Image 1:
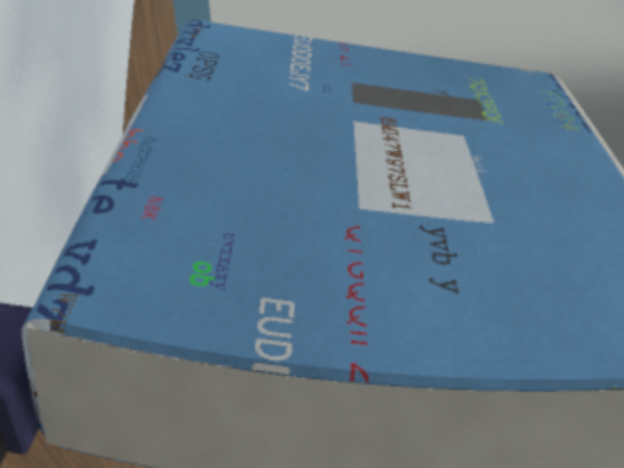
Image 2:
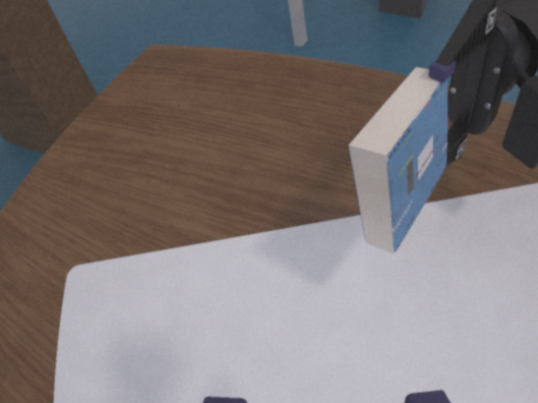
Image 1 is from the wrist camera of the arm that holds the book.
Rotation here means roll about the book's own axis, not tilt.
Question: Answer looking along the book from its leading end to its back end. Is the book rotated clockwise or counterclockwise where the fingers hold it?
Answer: Counterclockwise

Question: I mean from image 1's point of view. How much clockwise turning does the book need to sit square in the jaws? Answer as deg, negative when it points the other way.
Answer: -9

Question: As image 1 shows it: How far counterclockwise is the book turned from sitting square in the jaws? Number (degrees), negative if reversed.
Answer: -9

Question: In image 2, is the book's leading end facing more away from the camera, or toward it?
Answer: Toward

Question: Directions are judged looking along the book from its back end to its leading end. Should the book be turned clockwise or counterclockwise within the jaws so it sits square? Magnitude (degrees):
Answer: 9° counterclockwise
